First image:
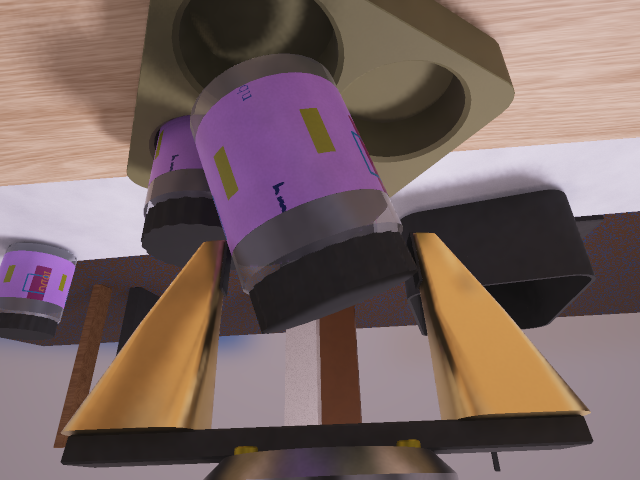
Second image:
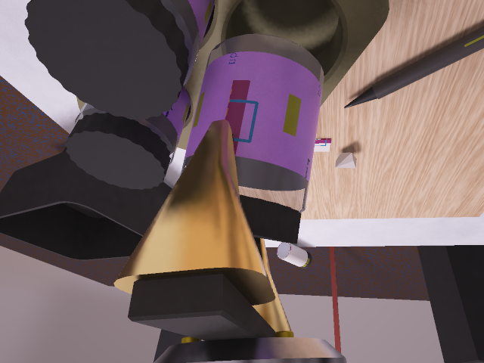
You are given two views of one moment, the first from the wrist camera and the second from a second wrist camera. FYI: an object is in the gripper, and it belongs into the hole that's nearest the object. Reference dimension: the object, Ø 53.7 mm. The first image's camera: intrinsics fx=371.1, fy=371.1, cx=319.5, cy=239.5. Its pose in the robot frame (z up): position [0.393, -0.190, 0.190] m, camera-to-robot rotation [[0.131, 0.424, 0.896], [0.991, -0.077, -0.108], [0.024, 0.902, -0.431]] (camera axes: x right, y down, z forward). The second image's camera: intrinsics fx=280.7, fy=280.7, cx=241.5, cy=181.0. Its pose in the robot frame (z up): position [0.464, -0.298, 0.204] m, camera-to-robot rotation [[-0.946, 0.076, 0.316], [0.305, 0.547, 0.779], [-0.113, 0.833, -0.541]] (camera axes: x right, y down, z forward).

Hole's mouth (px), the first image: (260, 61)
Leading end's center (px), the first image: (264, 110)
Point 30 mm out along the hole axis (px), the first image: (256, 124)
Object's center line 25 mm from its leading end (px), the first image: (287, 168)
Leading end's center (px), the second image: (265, 72)
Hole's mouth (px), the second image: (282, 49)
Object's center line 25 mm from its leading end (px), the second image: (255, 122)
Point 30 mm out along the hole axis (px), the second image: (279, 89)
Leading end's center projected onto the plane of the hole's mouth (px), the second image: (267, 52)
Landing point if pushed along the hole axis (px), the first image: (265, 77)

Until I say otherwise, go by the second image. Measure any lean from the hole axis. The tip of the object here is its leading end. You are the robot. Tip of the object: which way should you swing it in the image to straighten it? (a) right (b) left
b

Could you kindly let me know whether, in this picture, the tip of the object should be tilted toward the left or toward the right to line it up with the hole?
The tip should be tilted toward the left.

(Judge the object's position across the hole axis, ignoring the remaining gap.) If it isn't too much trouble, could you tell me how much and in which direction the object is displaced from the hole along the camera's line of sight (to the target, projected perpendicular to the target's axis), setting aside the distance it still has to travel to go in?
2.1 mm away from the camera

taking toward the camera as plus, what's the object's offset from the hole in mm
-2.1 mm

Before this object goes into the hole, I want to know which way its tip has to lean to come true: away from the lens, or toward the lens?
Away from the lens

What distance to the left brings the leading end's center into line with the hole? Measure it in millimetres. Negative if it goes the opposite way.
-7.1

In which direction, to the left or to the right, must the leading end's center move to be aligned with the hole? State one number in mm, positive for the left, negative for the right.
-7.1

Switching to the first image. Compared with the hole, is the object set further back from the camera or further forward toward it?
Further back

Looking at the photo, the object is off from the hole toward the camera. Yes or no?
No

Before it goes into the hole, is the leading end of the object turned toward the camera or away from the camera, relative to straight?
toward
